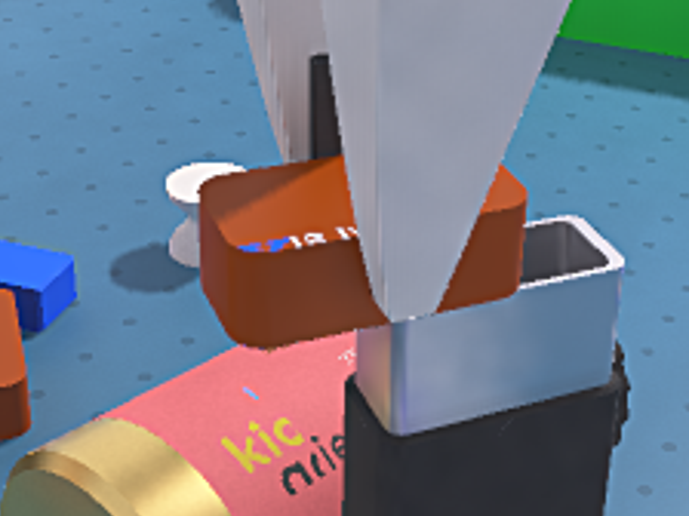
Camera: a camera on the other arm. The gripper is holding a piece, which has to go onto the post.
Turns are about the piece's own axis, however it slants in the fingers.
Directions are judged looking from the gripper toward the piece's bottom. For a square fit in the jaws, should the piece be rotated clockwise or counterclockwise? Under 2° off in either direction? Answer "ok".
ok

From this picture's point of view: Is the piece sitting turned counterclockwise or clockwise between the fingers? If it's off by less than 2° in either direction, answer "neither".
neither
